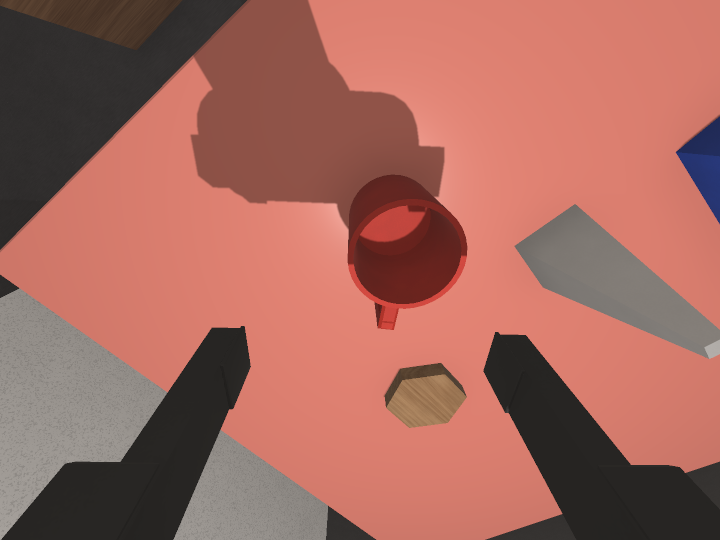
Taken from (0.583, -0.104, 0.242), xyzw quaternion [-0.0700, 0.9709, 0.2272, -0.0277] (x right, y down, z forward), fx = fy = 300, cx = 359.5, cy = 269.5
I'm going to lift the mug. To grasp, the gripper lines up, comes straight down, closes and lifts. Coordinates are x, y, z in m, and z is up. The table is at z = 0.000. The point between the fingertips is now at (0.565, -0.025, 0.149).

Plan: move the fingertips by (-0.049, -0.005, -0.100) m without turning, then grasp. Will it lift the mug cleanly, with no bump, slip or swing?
No.

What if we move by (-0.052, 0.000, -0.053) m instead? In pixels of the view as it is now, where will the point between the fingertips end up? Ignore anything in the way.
(454, 295)

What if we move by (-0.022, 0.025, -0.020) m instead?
(403, 365)
